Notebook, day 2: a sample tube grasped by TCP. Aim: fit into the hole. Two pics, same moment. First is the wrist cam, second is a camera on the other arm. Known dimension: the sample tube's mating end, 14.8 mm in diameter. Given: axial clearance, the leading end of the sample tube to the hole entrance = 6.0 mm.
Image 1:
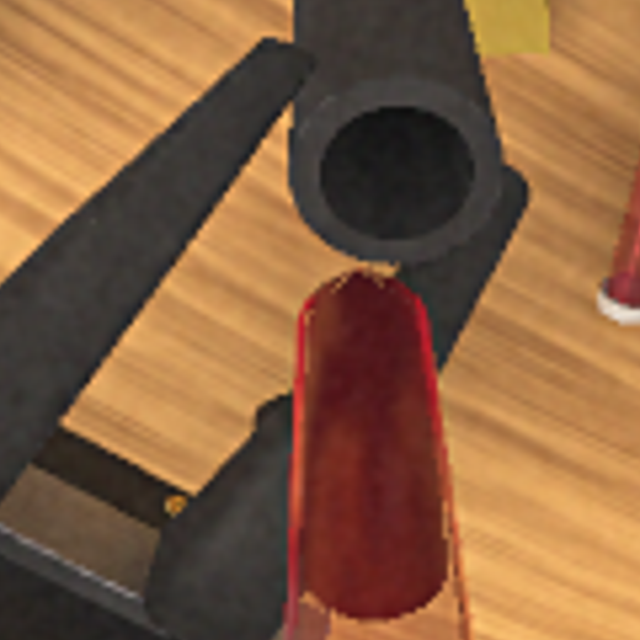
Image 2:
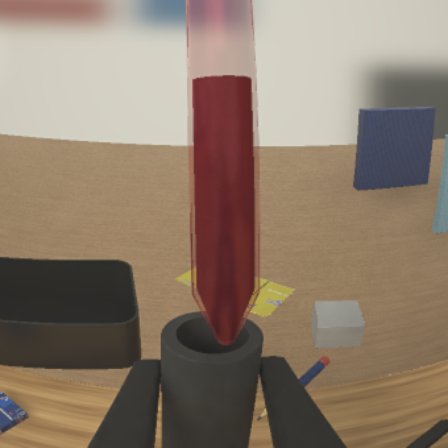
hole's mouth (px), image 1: [397, 174]
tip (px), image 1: [360, 281]
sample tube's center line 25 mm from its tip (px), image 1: [365, 379]
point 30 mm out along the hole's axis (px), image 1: [410, 302]
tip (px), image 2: [226, 341]
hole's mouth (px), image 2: [212, 333]
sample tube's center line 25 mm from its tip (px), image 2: [225, 241]
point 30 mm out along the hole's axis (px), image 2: [217, 230]
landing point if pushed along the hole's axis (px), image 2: [224, 360]
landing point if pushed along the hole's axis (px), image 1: [359, 257]
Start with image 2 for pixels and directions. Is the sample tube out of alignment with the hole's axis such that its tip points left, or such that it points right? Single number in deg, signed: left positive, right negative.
-3
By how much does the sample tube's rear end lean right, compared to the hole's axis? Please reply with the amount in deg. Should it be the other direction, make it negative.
-3
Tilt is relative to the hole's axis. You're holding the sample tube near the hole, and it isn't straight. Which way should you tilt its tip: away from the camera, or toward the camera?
away
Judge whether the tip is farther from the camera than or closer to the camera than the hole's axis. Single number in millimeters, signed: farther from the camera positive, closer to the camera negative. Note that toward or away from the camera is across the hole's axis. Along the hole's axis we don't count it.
-12
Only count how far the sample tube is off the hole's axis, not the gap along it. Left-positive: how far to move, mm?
3 mm
